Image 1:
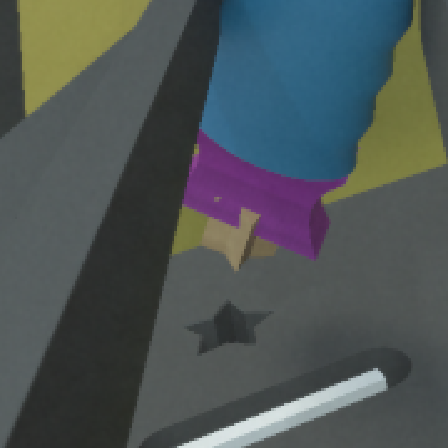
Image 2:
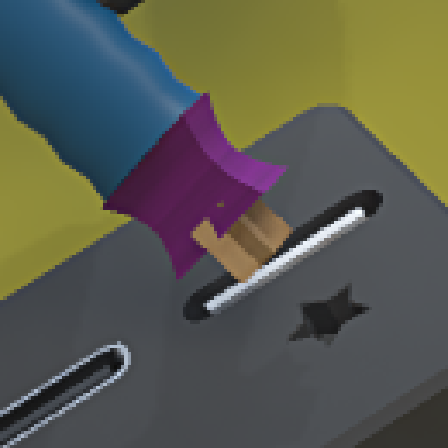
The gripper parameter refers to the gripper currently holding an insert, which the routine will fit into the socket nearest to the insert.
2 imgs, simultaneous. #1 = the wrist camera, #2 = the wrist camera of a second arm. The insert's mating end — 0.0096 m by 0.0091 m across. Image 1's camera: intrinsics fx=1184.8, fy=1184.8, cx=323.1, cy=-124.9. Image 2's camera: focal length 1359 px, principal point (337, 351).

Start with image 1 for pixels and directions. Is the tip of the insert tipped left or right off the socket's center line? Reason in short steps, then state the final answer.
Tip at (237, 242)
30 mm back along its center line: (295, 69)
If it were straight, that would be at (196, 21)
The difference has a component of 84.0 px right
At about 8.41 px/mm, that's 84.0 / 8.41 = 10.0 mm
Its tail end leans asin(10.0 / 30) = 19° that way, so its tip points left
=> Left
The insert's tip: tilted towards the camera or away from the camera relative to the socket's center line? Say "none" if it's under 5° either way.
Away
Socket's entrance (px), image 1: (228, 326)
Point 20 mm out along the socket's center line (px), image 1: (201, 185)
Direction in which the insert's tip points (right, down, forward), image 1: [-0.26, 0.82, 0.51]
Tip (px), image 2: (266, 259)
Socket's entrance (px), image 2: (326, 316)
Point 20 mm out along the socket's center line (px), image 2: (258, 200)
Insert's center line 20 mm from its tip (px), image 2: (151, 149)
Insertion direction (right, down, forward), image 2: [0.42, 0.70, 0.58]
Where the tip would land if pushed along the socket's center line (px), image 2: (305, 323)
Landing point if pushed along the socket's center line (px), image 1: (251, 322)
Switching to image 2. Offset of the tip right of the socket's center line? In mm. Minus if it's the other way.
-2.9
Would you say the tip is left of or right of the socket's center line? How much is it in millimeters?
2.9 mm left
